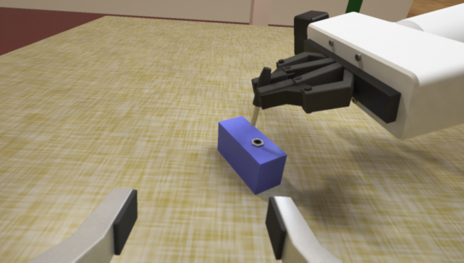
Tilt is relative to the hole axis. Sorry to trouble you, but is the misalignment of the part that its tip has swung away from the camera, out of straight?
No

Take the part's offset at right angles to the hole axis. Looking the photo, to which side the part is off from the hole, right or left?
Left

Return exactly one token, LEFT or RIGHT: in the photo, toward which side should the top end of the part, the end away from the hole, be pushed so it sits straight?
LEFT

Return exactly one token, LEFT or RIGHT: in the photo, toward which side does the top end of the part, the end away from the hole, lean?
RIGHT
